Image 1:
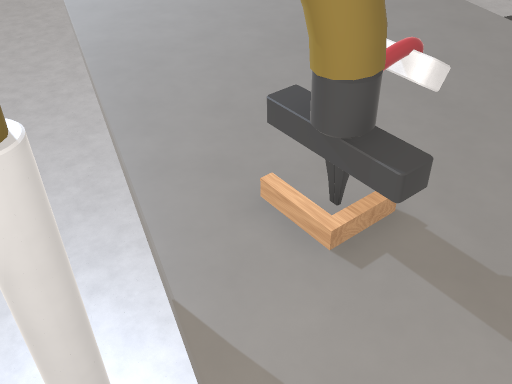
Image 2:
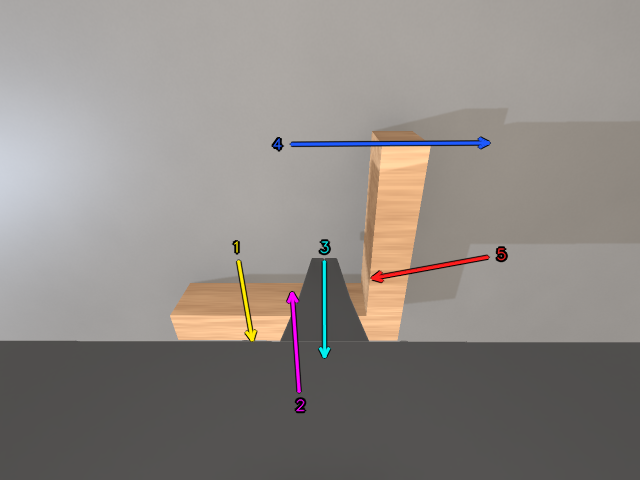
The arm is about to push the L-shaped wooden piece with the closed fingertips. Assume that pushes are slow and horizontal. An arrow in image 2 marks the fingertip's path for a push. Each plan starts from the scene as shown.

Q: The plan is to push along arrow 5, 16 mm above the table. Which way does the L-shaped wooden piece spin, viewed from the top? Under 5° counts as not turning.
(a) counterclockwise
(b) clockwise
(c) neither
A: c

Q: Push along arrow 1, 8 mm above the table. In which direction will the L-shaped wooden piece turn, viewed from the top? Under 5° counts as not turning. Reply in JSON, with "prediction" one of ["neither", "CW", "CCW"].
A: {"prediction": "CCW"}
